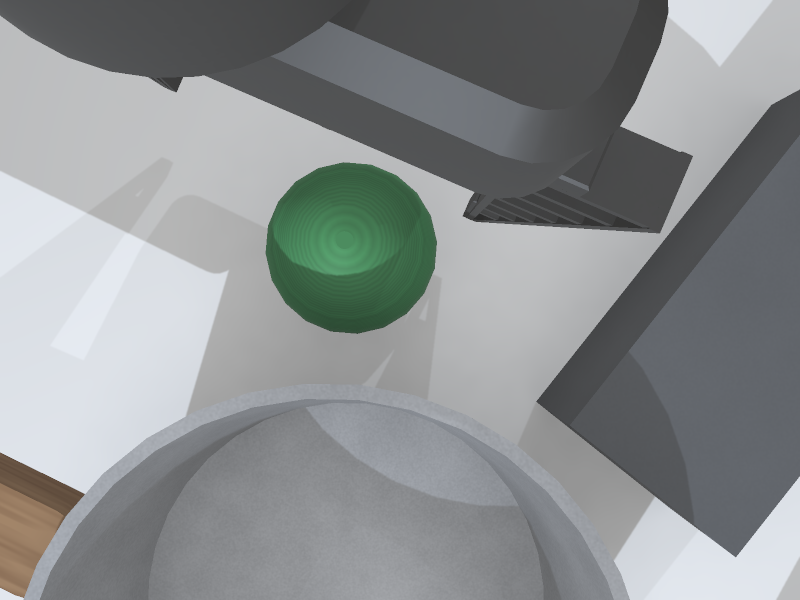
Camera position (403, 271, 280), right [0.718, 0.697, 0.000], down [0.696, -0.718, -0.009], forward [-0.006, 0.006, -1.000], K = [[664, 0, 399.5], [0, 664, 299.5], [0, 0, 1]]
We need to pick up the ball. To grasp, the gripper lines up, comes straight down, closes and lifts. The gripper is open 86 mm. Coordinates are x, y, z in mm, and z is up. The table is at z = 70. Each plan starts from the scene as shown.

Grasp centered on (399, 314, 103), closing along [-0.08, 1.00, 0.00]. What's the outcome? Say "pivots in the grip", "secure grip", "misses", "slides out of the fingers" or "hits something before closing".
hits something before closing

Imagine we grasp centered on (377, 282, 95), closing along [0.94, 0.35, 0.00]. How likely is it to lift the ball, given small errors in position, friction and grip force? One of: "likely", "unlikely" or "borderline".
borderline
